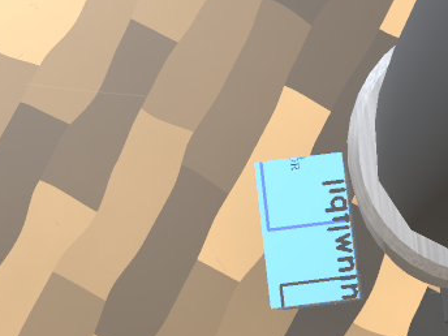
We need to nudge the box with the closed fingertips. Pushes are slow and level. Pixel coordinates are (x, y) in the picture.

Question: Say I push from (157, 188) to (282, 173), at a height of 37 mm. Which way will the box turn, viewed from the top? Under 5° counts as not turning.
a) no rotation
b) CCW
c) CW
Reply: c
